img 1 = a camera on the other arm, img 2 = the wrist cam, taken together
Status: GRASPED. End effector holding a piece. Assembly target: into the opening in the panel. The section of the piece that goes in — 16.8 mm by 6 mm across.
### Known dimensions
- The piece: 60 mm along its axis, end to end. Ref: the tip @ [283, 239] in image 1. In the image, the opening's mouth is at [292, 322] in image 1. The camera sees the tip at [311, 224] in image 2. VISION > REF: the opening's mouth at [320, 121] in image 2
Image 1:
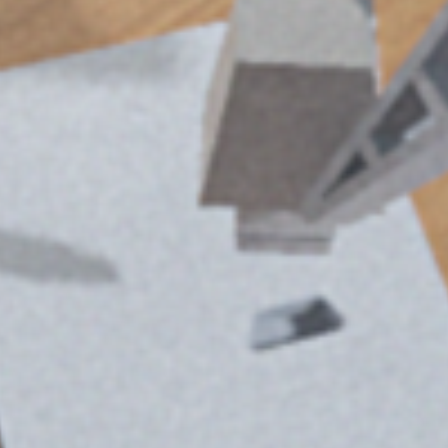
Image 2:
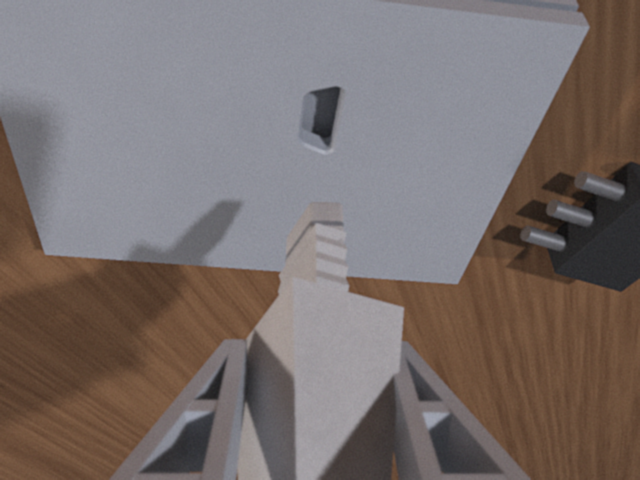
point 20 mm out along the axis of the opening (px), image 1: [298, 271]
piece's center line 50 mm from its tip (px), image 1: [301, 69]
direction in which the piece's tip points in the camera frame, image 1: [-0.04, 0.48, 0.88]
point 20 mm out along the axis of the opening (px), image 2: [321, 182]
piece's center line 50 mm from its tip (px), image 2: [311, 471]
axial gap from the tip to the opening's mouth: 29.5 mm
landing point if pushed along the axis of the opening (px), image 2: [311, 129]
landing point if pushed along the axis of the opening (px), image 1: [275, 317]
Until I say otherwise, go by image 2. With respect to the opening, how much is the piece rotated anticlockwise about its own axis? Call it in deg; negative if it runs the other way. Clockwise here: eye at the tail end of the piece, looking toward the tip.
-18
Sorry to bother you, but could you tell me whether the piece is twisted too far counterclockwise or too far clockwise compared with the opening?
Clockwise
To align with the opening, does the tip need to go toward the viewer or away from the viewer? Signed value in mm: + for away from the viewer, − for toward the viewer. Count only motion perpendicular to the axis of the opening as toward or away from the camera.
-2.4
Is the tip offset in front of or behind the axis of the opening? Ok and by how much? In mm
behind, 2.4 mm
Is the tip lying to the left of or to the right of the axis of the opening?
left
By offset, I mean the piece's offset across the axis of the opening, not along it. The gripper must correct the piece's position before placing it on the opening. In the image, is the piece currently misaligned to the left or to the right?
To the left
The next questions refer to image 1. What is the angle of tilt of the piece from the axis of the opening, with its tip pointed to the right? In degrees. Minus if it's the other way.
0
